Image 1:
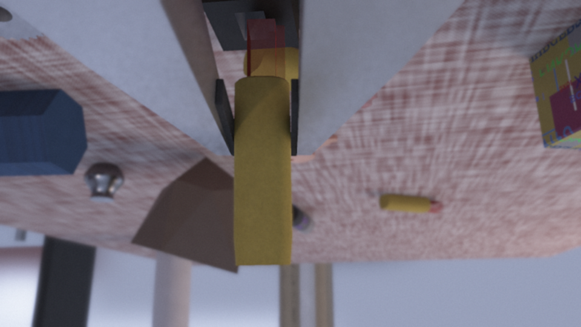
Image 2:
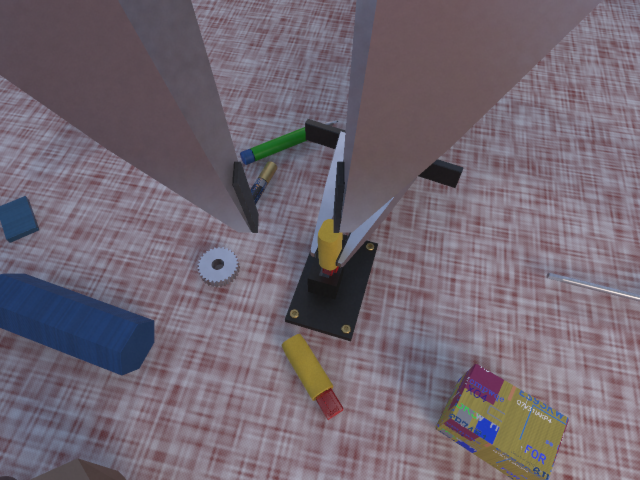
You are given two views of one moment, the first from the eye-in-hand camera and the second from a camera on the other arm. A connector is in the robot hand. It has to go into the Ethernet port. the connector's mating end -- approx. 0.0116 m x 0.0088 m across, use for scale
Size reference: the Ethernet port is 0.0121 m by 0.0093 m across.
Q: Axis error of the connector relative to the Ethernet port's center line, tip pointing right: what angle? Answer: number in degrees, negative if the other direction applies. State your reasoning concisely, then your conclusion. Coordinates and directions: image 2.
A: Tip at (330, 267)
50 mm back along its center line: (330, 235)
If it were straight, that would be at (332, 228)
The difference has a component of 2.1 px left
At about 1.66 px/mm, that's 2.1 / 1.66 = 1.3 mm
Its tail end leans asin(1.3 / 50) = 1° that way, so its tip points right
=> +1
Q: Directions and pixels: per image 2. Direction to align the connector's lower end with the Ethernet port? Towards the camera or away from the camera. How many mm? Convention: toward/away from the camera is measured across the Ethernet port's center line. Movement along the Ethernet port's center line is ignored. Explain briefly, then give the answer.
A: Image 2: tip at (330, 267), Ethernet port at (326, 269)
Image 1: tip at (262, 29), Ethernet port at (253, 26)
Let g be the gap along the axis, d the offset away from image 2's camera, and s the offset to the right in image 2
s ≈ 2.7 mm
In image 2 it looks 1.4 mm out along the axis: 0.47 g + 0.88 d - 0.01 s = 1.4
In image 1 it looks 0.7 mm out along the axis: 0.84 g - 0.5 d - 0.24 s = 0.7
Solving: g = 2.0 mm, d = 0.6 mm
=> Towards, 0.6 mm
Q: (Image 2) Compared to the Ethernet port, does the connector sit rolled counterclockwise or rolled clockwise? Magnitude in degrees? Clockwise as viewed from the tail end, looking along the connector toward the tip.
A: Clockwise, 7°
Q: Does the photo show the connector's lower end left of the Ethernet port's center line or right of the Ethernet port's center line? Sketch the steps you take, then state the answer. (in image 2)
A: Tip at (330, 267), Ethernet port at (326, 269)
Gap along the axis ≈ 1.9 mm
Pushed straight in, it lands at (330, 268)
Its miss has a component of 3.8 px right
Scale that way ≈ 1.42 px/mm
Offset = 3.8 / 1.42 = 2.7 mm
=> Right
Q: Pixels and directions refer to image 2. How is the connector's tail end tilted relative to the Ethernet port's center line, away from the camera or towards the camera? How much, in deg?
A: Towards, 6°
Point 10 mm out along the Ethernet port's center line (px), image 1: (252, 61)
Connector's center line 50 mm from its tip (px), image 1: (263, 233)
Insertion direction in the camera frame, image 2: [-0.01, 0.53, 0.85]
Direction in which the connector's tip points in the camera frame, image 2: [0.02, 0.44, 0.90]
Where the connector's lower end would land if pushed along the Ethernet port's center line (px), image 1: (262, 23)
